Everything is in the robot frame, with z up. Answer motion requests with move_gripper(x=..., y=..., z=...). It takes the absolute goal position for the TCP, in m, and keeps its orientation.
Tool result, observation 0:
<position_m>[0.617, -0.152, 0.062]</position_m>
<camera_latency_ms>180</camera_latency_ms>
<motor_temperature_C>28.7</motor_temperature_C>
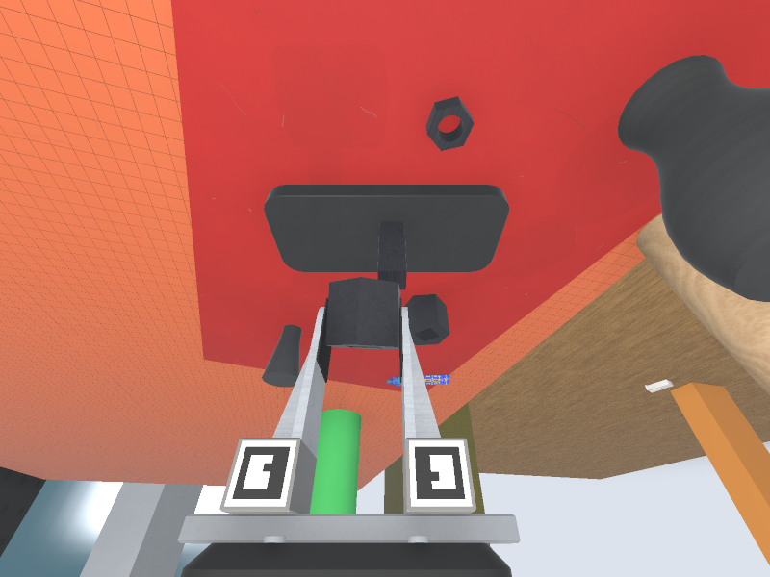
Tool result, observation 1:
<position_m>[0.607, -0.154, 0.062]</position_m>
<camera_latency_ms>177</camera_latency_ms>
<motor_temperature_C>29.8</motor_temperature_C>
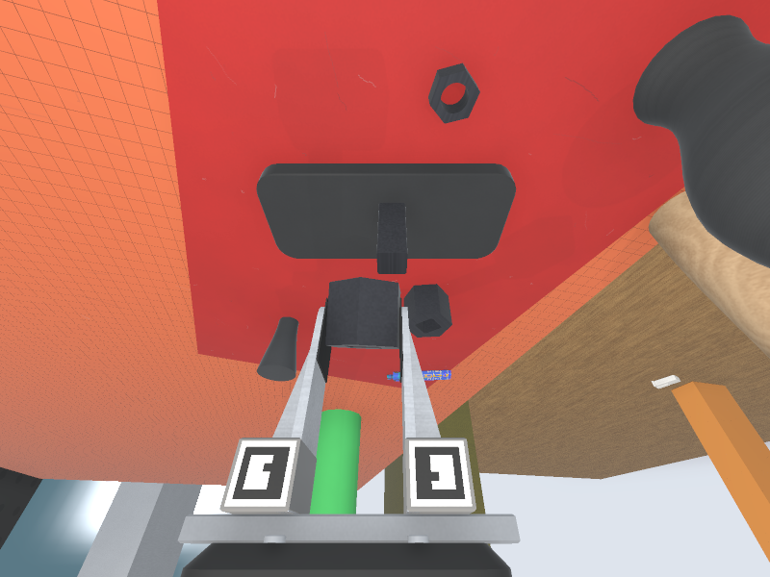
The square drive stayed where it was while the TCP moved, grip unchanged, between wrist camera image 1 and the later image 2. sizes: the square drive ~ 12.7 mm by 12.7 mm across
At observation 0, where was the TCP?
[0.617, -0.152, 0.062]
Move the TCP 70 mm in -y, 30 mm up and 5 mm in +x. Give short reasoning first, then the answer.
Now at [0.607, -0.154, 0.062]
Move by [0.005, -0.070, 0.030]
x: 0.607 + 0.005 = 0.612
y: -0.154 - 0.070 = -0.224
z: 0.062 + 0.030 = 0.092
Answer: move_gripper(x=0.612, y=-0.224, z=0.092)
